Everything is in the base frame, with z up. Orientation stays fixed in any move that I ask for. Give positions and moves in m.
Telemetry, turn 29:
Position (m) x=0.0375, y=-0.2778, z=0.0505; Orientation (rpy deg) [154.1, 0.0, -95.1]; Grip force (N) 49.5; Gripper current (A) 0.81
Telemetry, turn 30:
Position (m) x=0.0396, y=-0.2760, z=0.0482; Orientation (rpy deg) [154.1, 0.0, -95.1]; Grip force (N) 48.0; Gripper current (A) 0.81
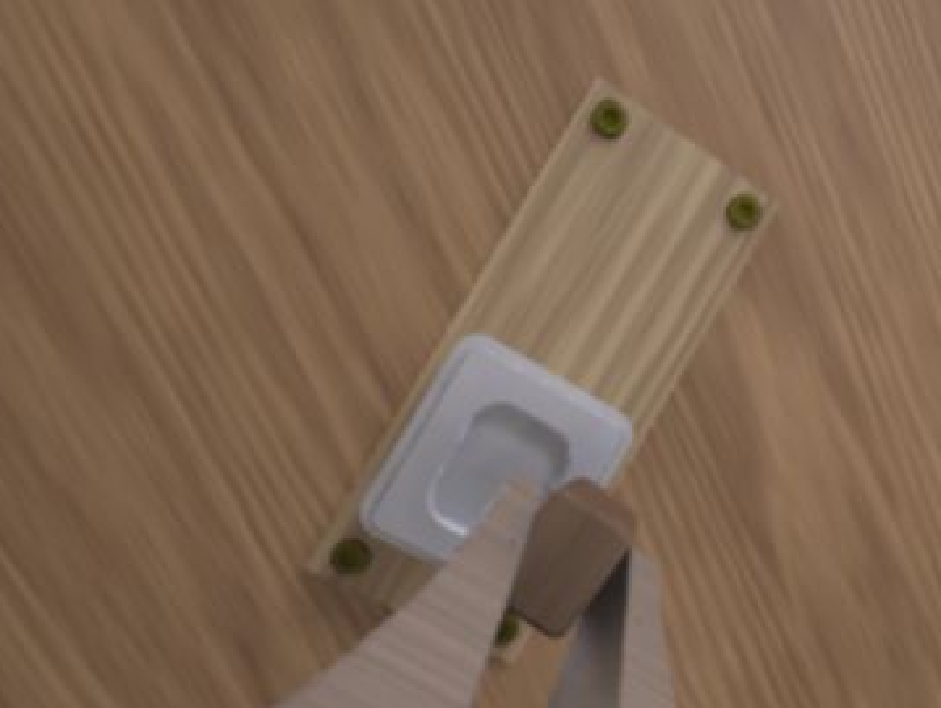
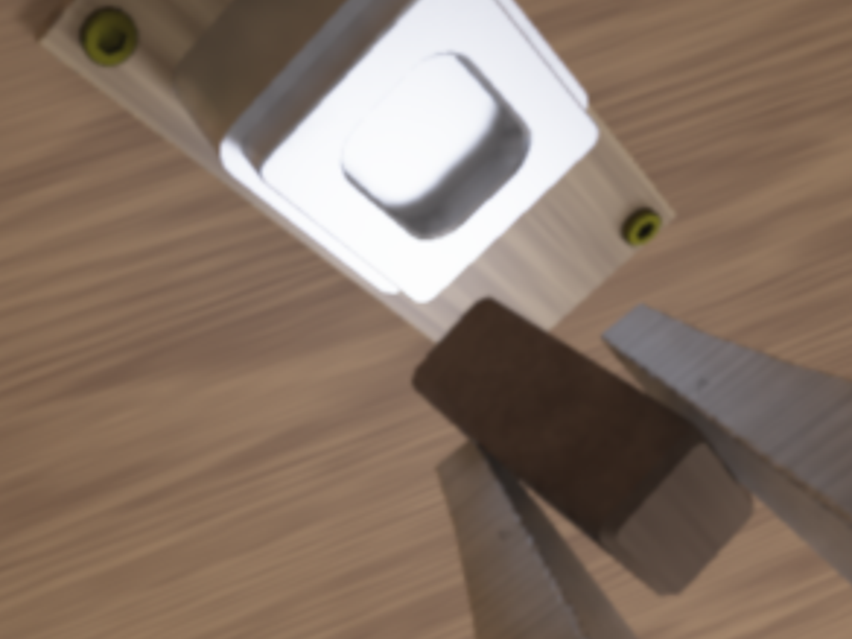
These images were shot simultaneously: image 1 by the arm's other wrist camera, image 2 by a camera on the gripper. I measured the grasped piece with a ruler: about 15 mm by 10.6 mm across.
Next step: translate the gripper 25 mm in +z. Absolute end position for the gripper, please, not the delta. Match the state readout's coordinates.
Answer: x=0.0396, y=-0.2760, z=0.0732
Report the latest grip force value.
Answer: 48.0 N
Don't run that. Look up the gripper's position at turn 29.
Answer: x=0.0375, y=-0.2778, z=0.0505
